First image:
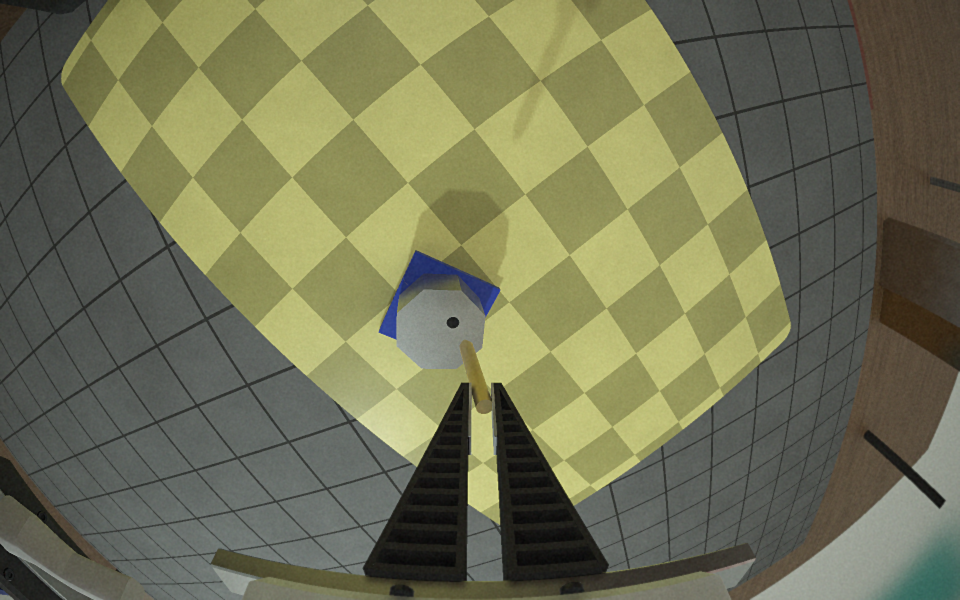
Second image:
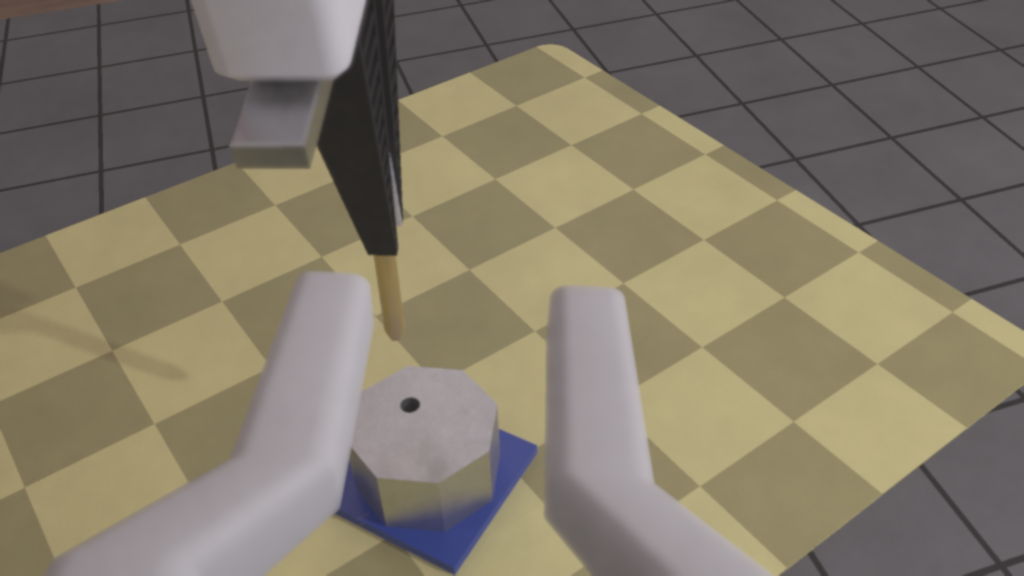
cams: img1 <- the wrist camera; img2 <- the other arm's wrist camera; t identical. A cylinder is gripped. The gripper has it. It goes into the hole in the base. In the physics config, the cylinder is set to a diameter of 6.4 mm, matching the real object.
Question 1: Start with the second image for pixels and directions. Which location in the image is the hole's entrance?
(410, 404)
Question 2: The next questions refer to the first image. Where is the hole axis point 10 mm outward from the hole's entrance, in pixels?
(454, 331)
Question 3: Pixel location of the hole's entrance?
(452, 322)
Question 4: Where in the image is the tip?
(465, 343)
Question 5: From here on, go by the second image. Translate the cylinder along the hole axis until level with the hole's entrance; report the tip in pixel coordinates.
(404, 396)
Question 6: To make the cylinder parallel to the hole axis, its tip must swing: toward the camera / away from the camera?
away
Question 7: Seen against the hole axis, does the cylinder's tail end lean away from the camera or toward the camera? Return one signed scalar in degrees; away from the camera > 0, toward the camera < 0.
+2
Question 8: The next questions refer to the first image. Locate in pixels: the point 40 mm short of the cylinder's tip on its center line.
(480, 392)
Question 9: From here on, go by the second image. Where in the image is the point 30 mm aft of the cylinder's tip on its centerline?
(385, 260)
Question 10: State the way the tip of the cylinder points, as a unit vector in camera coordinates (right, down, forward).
[0.02, 0.76, 0.65]
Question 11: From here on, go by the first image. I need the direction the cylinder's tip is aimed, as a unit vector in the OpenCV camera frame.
[-0.17, -0.37, 0.91]
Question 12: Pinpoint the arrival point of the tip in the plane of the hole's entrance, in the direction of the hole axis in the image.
(459, 318)
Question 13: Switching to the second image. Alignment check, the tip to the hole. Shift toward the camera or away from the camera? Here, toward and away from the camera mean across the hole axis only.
toward
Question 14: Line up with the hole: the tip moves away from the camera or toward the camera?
toward
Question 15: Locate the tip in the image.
(395, 337)
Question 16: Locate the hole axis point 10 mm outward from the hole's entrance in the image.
(407, 384)
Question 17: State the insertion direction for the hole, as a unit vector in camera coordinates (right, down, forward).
[0.02, 0.73, 0.68]
